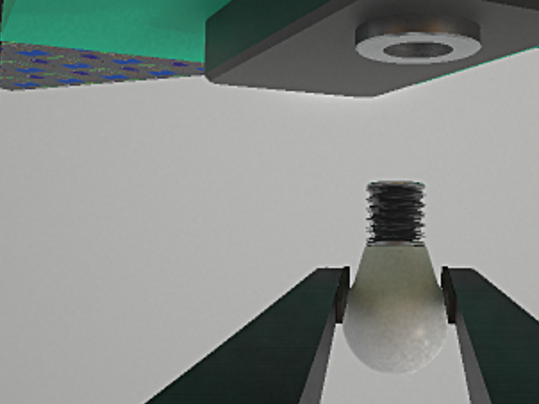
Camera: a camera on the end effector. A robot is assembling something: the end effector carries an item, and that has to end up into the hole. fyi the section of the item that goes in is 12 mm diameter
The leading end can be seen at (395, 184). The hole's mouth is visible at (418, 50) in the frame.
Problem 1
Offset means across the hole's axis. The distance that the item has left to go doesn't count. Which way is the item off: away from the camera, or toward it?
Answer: away
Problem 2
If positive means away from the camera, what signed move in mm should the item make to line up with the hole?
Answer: -19.4 mm
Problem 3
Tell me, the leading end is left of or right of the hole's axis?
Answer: Left
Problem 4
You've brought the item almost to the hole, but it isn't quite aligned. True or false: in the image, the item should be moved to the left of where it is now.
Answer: False
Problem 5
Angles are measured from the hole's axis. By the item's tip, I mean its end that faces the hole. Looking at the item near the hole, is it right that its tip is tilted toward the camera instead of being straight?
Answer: No
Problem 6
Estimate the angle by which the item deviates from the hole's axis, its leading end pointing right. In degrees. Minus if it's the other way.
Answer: +1
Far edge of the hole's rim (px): (417, 58)
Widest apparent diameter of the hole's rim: 70 px
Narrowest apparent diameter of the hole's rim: 16 px
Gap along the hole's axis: 22.2 mm
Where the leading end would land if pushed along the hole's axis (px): (394, 73)
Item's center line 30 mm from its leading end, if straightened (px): (397, 344)
